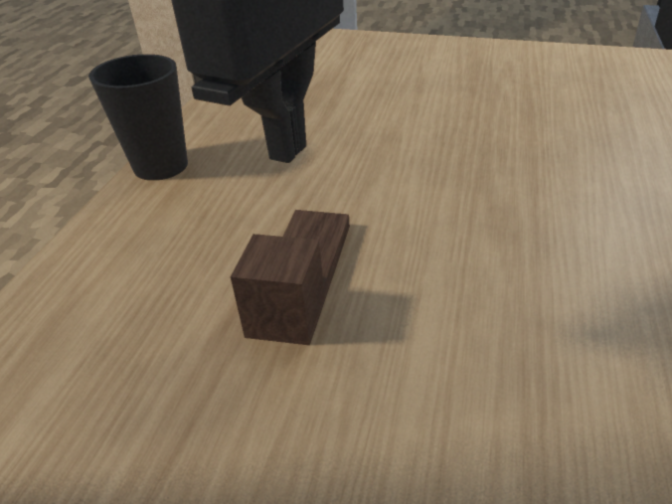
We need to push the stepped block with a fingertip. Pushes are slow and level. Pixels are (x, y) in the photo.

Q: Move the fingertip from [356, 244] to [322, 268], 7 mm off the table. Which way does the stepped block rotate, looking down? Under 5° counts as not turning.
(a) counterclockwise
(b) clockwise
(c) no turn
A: a
